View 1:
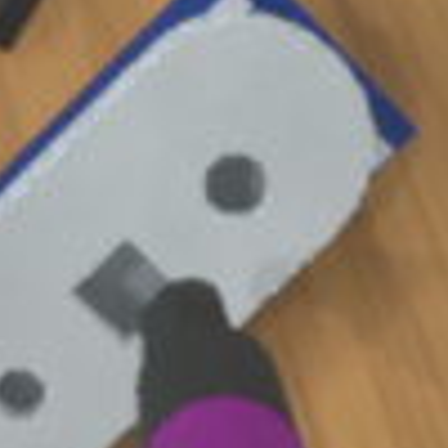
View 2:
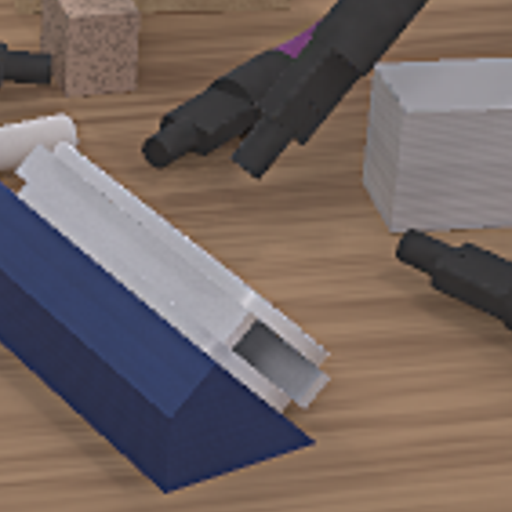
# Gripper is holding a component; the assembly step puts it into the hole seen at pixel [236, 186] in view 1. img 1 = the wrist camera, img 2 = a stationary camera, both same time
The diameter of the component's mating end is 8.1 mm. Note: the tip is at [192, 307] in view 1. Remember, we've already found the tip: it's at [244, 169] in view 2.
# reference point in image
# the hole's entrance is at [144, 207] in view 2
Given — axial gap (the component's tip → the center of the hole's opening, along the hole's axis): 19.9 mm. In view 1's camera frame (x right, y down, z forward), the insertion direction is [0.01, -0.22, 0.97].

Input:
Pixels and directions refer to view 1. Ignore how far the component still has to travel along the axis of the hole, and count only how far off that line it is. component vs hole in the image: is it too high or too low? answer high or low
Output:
low

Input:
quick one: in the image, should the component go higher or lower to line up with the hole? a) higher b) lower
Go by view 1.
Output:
a
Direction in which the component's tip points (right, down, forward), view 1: [0.01, -0.22, 0.97]
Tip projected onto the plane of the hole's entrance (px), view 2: [185, 240]
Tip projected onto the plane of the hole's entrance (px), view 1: [185, 267]
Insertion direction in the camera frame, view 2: [-0.63, 0.77, 0.04]

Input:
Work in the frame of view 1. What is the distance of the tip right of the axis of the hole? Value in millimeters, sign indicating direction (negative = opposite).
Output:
-7

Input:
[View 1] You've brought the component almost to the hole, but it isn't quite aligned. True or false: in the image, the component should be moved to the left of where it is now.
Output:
False
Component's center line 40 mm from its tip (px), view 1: [213, 420]
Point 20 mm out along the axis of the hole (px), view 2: [202, 136]
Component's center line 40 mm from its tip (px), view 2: [362, 25]
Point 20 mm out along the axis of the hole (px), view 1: [250, 218]
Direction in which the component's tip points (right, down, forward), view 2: [-0.63, 0.77, 0.04]
